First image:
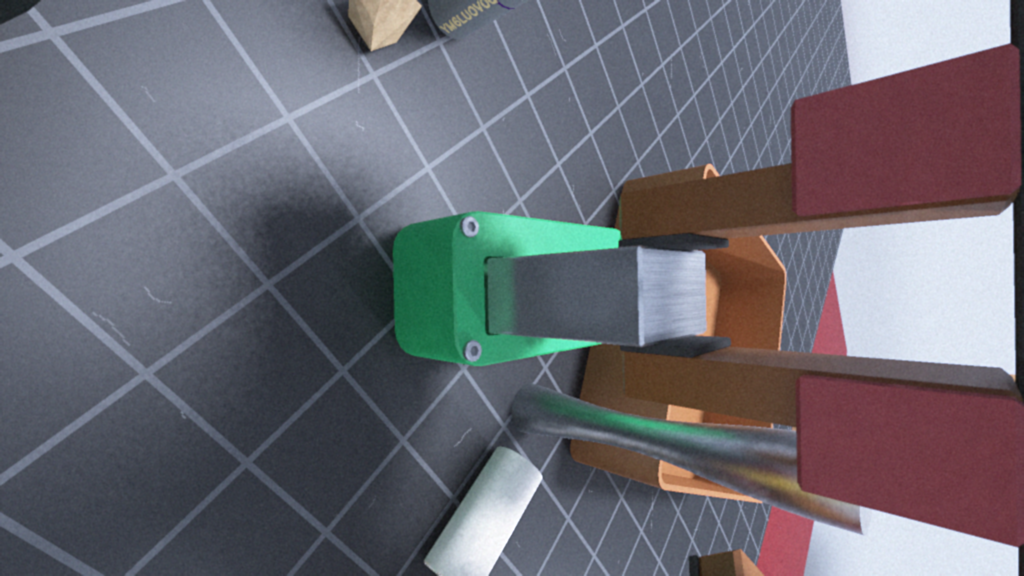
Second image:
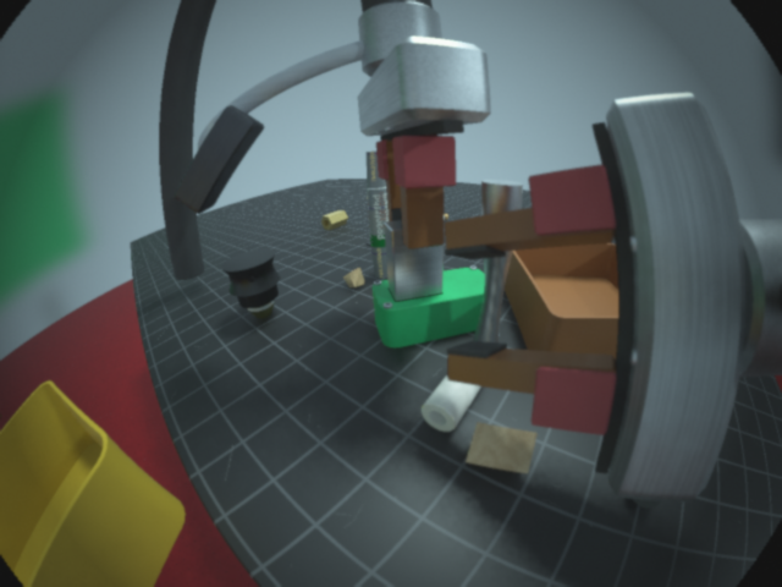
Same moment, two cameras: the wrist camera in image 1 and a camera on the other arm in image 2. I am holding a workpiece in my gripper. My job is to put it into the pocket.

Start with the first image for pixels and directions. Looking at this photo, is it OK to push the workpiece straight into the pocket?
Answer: Yes. It's lined up and straight, so guide it straight in.
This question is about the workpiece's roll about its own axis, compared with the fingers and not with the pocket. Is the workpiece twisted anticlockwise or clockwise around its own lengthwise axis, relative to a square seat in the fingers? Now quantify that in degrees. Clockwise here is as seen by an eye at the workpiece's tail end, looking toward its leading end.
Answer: 0.0 deg
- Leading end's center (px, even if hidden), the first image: (527,294)
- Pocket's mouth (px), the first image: (526,294)
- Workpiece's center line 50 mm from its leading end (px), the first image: (664,294)
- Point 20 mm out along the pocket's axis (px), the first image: (573,294)
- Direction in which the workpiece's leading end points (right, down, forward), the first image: [-0.71, 0.01, 0.71]
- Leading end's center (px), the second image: (415,290)
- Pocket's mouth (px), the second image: (415,290)
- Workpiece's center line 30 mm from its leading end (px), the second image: (414,254)
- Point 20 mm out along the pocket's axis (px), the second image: (414,266)
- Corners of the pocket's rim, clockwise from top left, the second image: (387,287), (432,280), (444,293), (395,302)
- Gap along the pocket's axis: 0.0001 m
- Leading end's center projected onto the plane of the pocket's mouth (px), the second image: (415,290)
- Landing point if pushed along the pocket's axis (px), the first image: (526,294)
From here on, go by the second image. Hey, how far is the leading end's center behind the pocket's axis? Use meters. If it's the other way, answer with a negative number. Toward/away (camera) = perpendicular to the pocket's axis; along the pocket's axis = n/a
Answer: 0.0000
